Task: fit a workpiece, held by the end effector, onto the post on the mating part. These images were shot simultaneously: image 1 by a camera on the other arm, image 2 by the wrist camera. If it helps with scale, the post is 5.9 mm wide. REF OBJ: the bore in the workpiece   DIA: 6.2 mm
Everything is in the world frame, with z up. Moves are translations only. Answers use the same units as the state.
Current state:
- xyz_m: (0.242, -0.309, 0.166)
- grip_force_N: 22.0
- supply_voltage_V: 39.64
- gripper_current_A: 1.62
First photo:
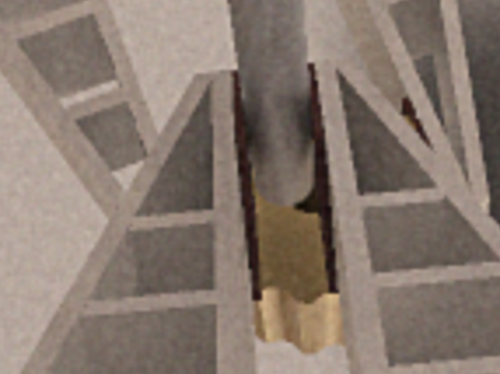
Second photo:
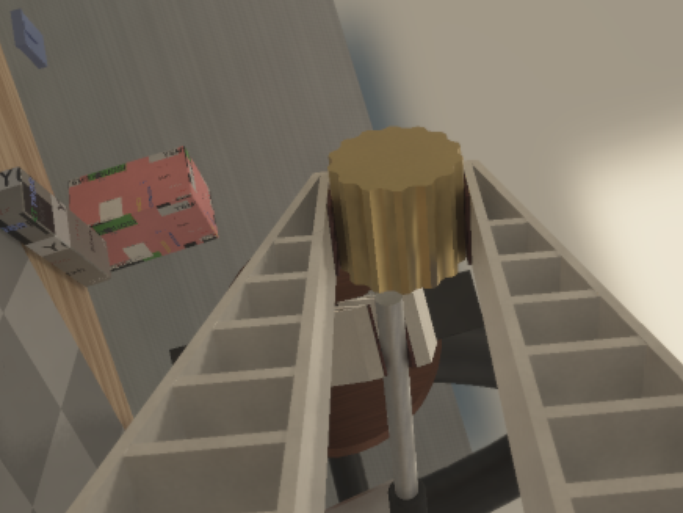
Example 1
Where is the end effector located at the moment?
(0.242, -0.309, 0.166)
